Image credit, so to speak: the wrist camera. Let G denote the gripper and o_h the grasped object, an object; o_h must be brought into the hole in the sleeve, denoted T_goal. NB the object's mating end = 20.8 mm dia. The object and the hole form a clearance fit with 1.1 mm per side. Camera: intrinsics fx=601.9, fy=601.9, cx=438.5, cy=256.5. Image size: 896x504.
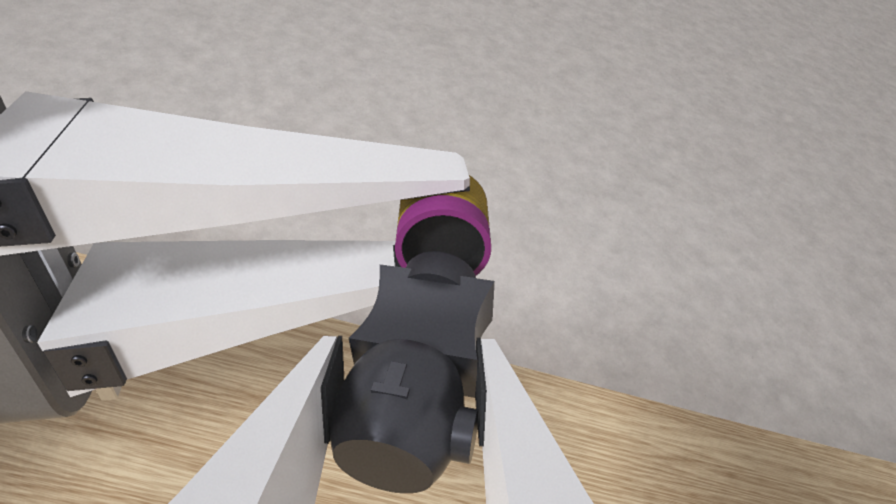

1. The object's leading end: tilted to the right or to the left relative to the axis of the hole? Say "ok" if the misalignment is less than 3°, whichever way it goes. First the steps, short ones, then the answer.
Leading end at (441, 277)
50 mm back along its center line: (392, 434)
If it were straight, that would be at (439, 425)
The difference has a component of 47.4 px to the left
At about 4.55 px/mm, that's 47.4 / 4.55 = 10.4 mm
Its rear end leans asin(10.4 / 50) = 12° that way, so its leading end points to the right
Final answer: right
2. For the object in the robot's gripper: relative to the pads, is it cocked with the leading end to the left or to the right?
right
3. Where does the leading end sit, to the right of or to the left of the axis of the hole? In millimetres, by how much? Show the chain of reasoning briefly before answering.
Leading end at (441, 277), hole at (443, 249)
Gap along the axis ≈ 6.3 mm
Pushed straight in, it lands at (441, 263)
Its miss has a component of 1.1 px to the left
Scale that way ≈ 3.48 px/mm
Offset = 1.1 / 3.48 = 0.3 mm
Final answer: left, 0.3 mm
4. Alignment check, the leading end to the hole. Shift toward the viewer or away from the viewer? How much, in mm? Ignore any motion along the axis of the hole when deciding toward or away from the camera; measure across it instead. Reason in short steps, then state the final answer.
Leading end at (441, 277), hole at (443, 249)
Gap along the axis ≈ 6.3 mm
Pushed straight in, it lands at (441, 263)
Its miss has a component of 13.3 px away from the viewer
Scale that way ≈ 2.75 px/mm
Offset = 13.3 / 2.75 = 4.8 mm
Final answer: toward, 4.8 mm
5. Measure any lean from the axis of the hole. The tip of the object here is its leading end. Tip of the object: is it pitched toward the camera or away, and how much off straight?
Toward, 7°
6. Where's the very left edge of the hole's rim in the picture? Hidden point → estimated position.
(402, 249)
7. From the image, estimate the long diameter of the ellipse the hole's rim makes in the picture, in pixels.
80 px
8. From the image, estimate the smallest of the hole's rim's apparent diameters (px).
64 px
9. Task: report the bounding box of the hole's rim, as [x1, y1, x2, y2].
[403, 216, 483, 280]
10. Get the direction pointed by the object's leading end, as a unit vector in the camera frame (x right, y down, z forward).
[0.22, -0.68, 0.70]
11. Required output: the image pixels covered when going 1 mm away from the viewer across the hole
2.8
